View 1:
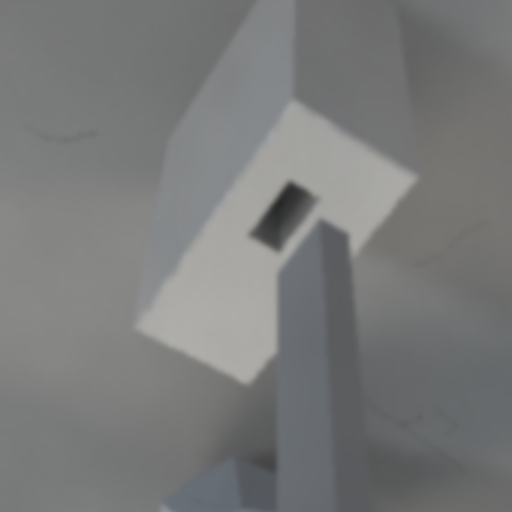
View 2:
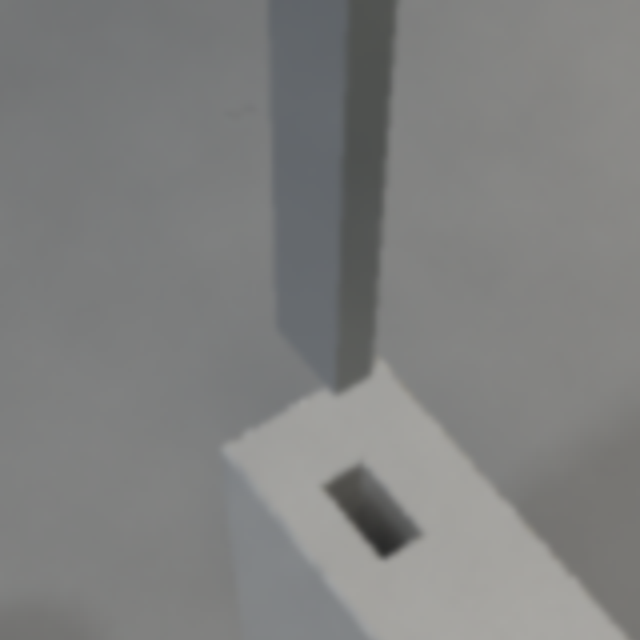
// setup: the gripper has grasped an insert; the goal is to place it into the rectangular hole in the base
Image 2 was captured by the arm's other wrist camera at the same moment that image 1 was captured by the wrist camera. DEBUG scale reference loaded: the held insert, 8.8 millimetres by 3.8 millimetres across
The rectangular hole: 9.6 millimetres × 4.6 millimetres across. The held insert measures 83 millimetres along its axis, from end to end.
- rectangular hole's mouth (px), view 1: (284, 218)
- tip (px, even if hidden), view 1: (312, 251)
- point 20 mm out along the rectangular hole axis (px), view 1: (281, 311)
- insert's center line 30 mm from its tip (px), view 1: (320, 433)
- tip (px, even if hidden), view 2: (323, 354)
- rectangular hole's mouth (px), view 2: (372, 509)
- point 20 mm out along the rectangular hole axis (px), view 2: (376, 386)
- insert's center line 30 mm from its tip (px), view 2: (328, 92)
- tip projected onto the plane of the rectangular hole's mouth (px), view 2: (325, 458)
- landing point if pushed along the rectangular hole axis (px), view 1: (311, 175)
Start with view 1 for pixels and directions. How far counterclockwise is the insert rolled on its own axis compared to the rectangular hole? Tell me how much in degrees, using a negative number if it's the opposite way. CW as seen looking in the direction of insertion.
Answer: 0
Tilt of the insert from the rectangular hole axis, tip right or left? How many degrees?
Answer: left, 1°
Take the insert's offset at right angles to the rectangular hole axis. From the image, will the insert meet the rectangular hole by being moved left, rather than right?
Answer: Yes
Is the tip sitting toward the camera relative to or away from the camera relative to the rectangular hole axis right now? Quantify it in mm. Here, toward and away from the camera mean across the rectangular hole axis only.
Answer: toward, 6.1 mm
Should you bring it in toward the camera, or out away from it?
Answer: Out away from it
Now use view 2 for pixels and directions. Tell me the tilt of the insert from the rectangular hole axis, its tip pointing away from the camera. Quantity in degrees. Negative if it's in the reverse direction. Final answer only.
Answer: -1
